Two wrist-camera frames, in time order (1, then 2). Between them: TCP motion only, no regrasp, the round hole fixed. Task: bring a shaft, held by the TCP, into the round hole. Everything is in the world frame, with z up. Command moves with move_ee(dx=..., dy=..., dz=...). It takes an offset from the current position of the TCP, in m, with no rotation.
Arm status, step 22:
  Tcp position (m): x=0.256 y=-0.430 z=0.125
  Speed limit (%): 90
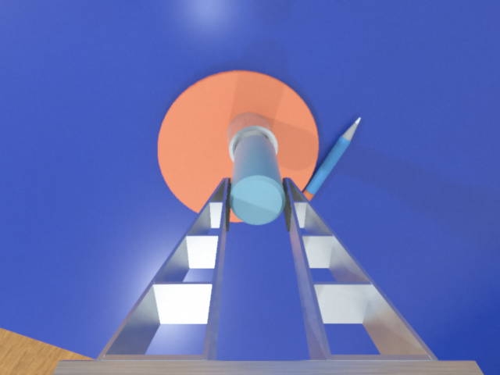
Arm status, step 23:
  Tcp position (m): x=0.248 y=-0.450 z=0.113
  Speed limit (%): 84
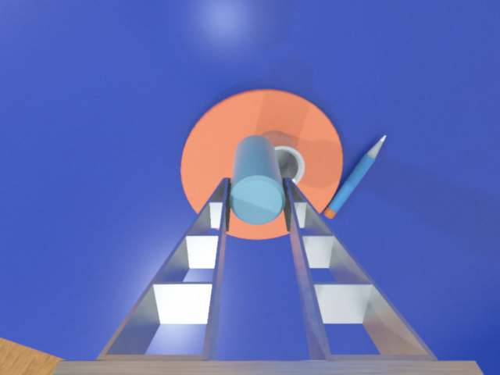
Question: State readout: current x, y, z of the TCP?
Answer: x=0.248 y=-0.450 z=0.113
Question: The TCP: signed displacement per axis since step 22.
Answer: x=-0.008 y=-0.020 z=-0.012
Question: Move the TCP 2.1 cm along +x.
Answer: move_ee(dx=0.021, dy=0.000, dz=0.000)
